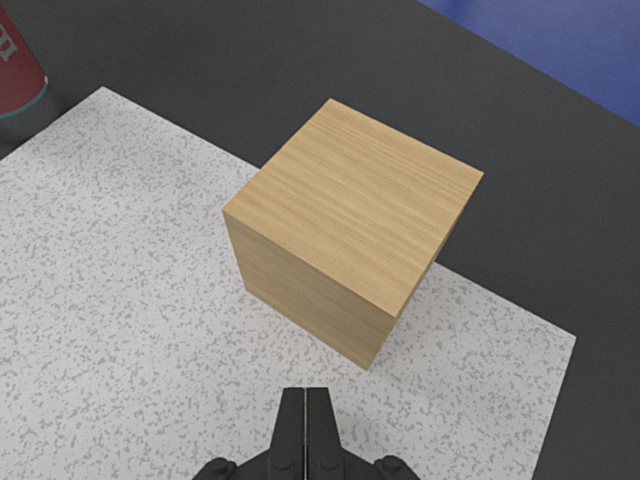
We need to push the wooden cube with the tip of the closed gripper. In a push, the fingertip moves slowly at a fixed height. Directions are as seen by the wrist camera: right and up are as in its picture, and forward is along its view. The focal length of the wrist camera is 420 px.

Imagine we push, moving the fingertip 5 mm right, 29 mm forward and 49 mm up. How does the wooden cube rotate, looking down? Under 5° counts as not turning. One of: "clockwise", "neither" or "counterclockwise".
clockwise

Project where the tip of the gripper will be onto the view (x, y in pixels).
[319, 265]

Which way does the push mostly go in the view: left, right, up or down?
up

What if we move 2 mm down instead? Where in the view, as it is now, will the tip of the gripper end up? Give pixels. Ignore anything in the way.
[305, 416]
